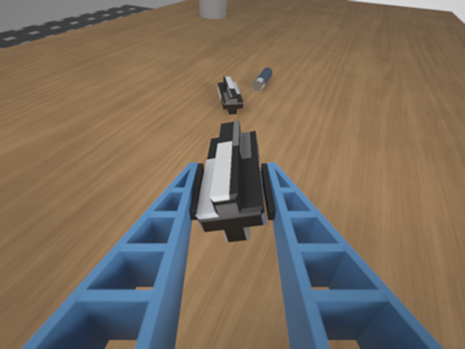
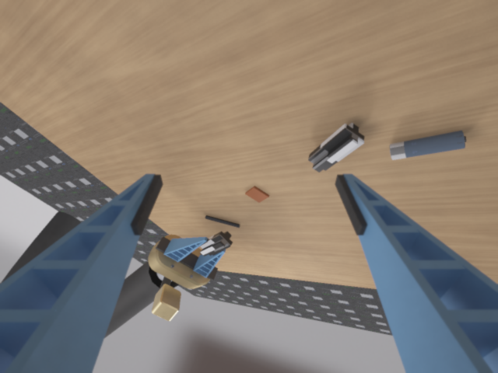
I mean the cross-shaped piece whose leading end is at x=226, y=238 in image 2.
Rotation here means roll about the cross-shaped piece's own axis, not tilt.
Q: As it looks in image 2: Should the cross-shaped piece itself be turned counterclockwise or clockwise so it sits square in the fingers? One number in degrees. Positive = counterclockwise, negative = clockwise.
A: 12
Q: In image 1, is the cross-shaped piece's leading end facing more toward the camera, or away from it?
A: away
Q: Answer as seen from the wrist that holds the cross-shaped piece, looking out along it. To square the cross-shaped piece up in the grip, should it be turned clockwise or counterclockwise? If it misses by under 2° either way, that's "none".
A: clockwise
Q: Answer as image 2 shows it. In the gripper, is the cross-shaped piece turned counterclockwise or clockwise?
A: clockwise
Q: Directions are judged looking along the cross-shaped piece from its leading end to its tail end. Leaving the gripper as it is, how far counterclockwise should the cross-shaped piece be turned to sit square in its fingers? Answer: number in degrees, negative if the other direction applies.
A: 12
